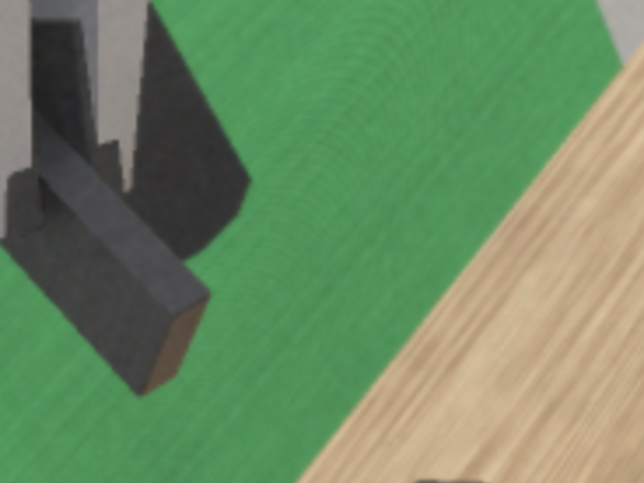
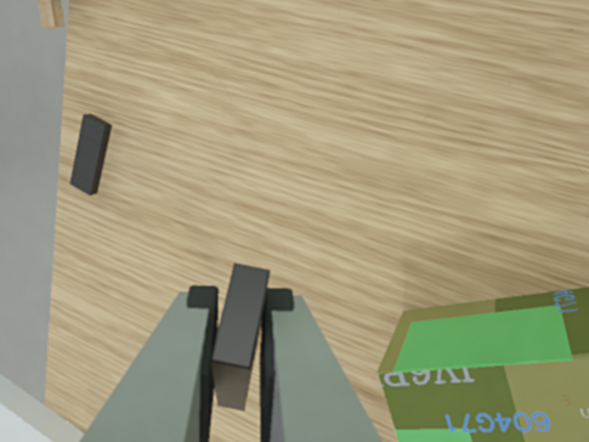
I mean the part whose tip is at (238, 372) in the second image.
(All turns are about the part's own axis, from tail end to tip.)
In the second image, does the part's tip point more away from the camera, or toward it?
away
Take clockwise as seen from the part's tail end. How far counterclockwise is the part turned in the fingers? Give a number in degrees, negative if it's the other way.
-9.9
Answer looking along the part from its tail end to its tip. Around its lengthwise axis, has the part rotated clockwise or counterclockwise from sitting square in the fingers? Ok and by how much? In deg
clockwise, 9.9°
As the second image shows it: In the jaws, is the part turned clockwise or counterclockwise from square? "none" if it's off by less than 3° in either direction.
clockwise
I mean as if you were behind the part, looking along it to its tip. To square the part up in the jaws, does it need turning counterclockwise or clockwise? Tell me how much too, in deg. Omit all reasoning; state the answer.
counterclockwise, 9.9°
